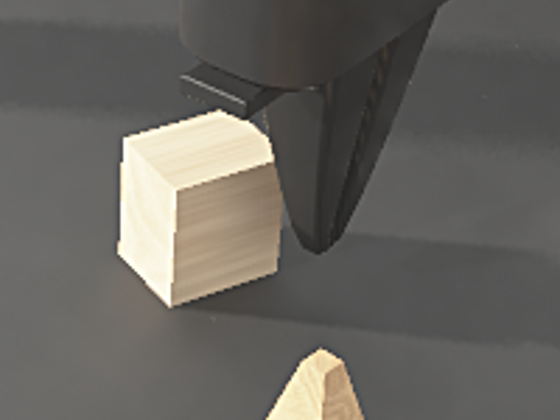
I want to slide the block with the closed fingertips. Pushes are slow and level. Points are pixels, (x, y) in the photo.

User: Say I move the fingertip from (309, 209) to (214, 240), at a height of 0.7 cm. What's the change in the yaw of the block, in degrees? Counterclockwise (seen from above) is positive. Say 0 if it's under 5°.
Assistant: 0
